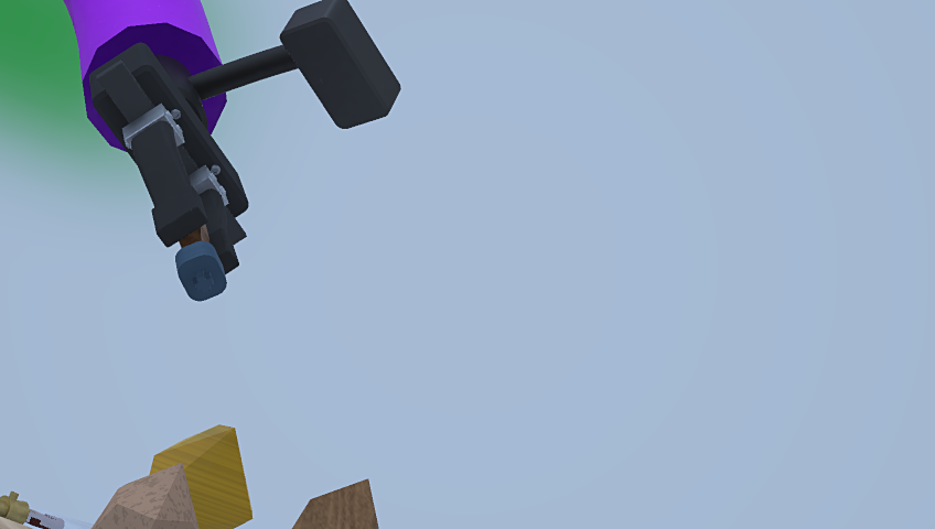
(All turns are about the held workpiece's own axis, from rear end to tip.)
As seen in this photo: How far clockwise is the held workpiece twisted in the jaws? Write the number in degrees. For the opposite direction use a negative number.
10
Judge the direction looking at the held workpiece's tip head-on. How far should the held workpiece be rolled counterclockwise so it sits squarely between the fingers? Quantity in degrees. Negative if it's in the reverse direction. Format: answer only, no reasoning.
10
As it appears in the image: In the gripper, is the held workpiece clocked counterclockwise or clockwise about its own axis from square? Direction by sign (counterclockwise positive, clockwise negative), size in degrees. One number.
-10
